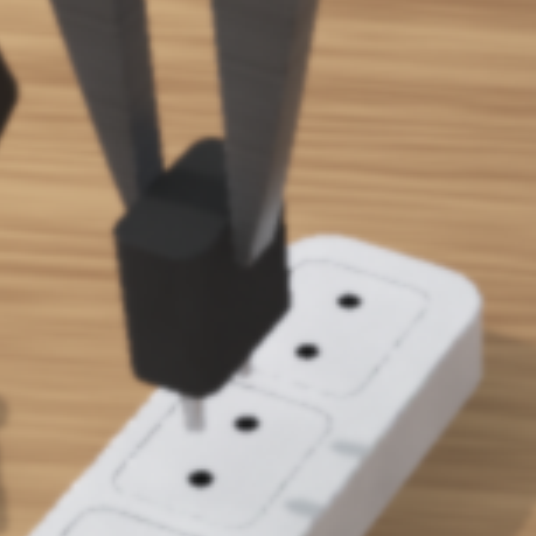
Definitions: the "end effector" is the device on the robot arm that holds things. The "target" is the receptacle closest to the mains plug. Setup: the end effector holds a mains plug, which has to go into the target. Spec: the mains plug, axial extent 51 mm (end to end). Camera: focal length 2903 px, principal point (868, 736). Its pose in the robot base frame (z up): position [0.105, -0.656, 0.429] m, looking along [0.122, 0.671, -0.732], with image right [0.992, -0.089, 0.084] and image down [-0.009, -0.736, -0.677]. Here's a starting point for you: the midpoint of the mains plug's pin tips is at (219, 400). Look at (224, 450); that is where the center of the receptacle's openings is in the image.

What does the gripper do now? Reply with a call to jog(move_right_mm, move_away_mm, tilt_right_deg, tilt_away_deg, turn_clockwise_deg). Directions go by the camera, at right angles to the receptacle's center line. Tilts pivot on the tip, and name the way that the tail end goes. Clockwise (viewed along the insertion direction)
jog(-0.2, 0.0, 0, 0, 0)

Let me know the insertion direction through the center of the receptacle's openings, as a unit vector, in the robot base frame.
[0.00, 0.00, -1.00]

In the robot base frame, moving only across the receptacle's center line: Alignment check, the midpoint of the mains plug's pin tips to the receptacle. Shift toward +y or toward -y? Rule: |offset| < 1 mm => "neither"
neither

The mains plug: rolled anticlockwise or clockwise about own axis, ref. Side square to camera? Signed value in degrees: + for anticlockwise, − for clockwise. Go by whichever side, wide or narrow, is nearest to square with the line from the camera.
-33
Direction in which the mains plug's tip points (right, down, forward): [-0.08, 0.68, 0.73]
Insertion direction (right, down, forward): [-0.08, 0.68, 0.73]
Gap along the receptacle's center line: 13.7 mm
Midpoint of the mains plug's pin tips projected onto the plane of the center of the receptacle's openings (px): (225, 450)
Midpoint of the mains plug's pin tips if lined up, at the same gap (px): (218, 400)
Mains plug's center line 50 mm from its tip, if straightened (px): (198, 200)
